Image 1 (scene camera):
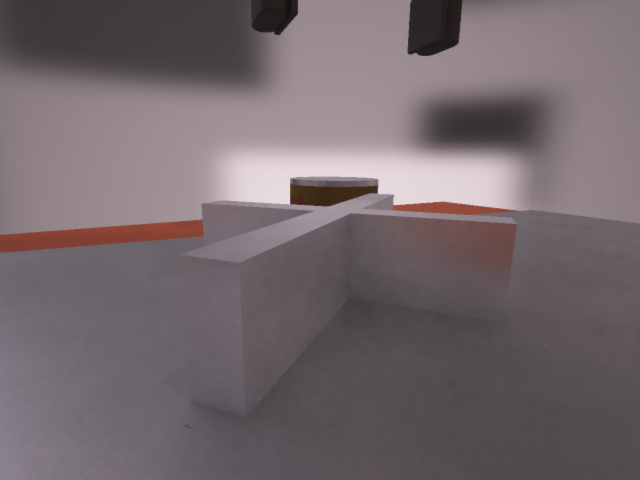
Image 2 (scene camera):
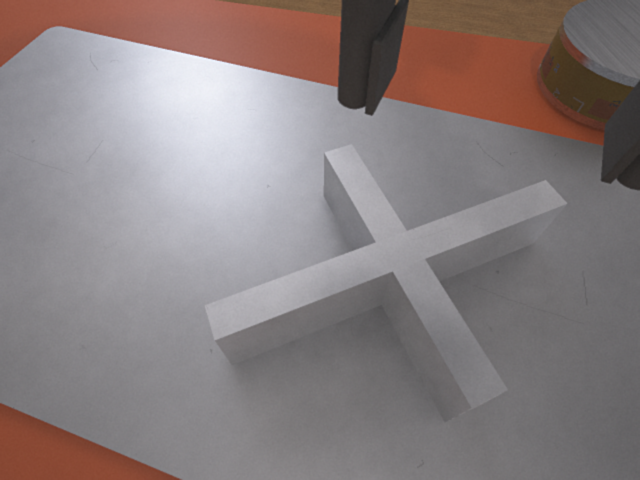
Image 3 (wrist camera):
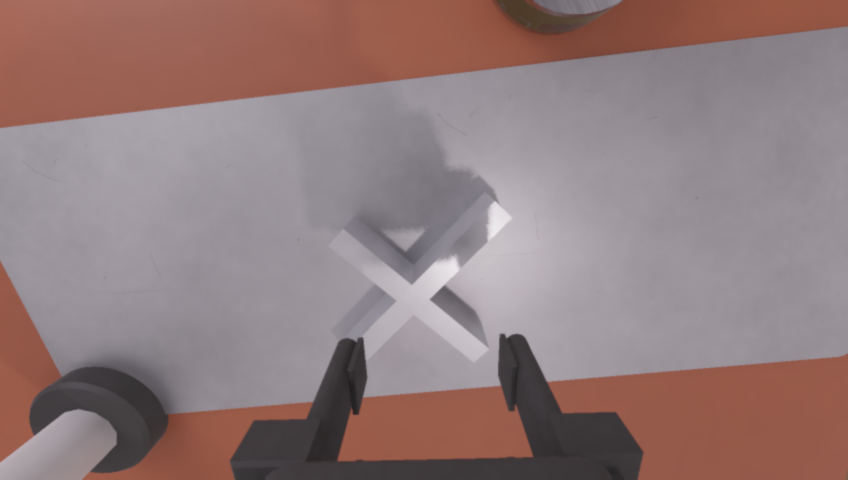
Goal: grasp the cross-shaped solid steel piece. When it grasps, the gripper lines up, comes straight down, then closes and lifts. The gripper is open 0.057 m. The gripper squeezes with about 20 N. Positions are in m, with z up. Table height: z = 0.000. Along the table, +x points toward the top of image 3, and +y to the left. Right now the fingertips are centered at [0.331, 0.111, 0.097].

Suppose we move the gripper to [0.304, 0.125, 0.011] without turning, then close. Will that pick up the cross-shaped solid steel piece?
No.

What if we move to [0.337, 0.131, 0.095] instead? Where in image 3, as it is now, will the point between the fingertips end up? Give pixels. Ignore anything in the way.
[387, 342]

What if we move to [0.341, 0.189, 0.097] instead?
[248, 335]

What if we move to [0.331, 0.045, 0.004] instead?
[524, 271]

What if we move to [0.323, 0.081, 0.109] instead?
[507, 391]

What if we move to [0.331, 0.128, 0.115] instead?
[390, 387]

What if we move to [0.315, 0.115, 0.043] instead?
[423, 321]

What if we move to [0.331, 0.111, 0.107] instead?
[432, 371]
